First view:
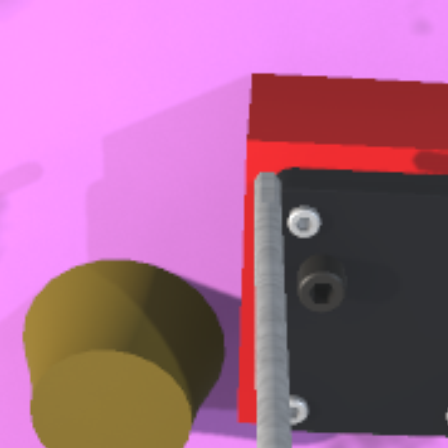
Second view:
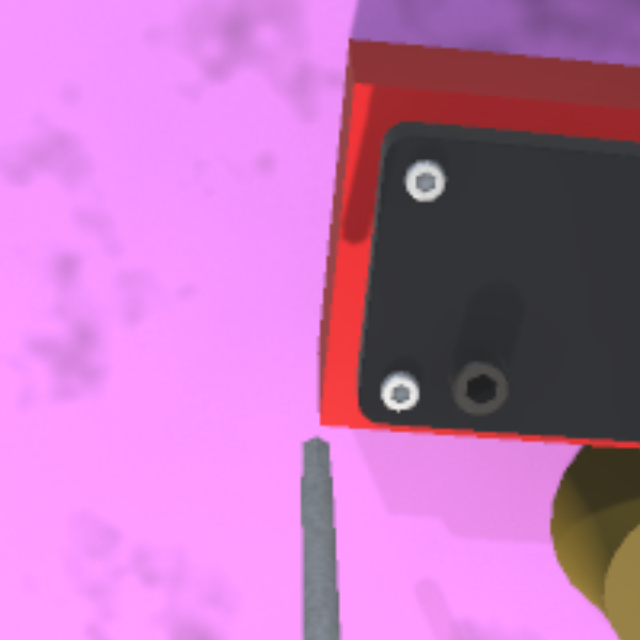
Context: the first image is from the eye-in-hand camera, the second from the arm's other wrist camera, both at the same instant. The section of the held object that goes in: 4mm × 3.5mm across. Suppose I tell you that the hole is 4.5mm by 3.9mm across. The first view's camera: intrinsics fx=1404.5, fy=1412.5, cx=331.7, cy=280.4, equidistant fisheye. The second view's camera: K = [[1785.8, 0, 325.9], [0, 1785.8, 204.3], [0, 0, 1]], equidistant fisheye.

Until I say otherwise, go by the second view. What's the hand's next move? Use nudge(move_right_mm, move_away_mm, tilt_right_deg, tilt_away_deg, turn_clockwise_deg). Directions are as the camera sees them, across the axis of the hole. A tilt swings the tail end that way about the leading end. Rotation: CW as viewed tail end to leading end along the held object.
nudge(22.6, -4.8, 0, 2, 2)
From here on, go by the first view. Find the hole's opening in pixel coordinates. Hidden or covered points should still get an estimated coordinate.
(322, 293)
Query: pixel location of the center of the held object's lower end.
(267, 181)
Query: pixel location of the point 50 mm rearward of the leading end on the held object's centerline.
(272, 378)
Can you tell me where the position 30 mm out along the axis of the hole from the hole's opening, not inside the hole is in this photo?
(324, 408)
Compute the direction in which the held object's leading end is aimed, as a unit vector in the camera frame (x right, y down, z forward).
[-0.05, -0.54, 0.84]
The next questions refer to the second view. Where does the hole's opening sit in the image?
(481, 389)
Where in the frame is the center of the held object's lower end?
(315, 449)
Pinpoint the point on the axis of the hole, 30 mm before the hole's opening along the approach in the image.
(506, 493)
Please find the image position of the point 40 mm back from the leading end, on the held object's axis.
(320, 593)
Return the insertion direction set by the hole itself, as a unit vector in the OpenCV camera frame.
[-0.02, -0.31, 0.95]
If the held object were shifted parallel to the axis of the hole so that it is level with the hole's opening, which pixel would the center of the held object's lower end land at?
(315, 443)
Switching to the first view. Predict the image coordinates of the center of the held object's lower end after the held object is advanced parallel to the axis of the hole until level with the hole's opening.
(267, 175)
